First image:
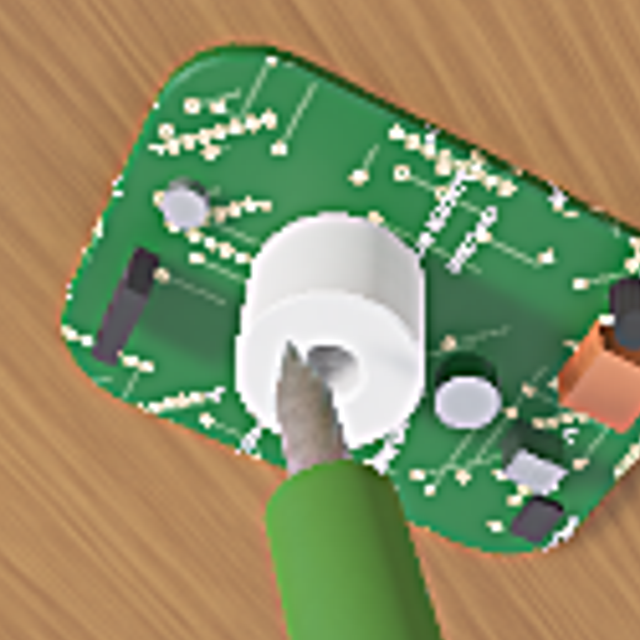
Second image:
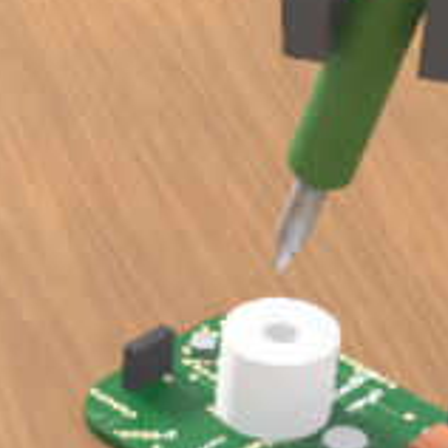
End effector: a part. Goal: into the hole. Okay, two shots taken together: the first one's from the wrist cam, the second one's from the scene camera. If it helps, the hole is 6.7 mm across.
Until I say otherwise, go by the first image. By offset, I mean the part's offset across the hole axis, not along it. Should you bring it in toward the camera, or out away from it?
Out away from it
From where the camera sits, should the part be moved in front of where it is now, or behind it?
behind
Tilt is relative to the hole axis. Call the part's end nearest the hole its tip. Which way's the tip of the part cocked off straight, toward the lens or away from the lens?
Toward
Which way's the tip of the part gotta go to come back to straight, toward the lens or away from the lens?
Away
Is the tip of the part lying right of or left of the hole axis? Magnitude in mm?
4 mm left
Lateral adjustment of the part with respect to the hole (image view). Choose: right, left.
Right
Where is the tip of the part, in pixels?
[288, 344]
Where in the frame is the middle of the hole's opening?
[329, 375]
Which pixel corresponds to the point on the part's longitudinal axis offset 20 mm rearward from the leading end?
[325, 484]
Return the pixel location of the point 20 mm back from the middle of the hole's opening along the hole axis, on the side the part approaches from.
[317, 499]
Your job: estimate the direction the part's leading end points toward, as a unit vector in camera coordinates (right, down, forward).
[-0.20, -0.68, 0.71]
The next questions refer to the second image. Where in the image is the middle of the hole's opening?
[282, 330]
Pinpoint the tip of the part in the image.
[277, 271]
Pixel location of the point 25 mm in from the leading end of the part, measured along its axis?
[323, 157]
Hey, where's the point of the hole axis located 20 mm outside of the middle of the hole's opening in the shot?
[294, 228]
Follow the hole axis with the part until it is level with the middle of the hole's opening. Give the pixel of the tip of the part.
[273, 301]
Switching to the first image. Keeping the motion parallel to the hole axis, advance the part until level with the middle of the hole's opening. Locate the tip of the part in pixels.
[293, 309]
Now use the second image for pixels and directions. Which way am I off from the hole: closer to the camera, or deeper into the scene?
Deeper into the scene.
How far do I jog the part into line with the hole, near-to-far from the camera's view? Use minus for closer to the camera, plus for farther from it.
-9 mm
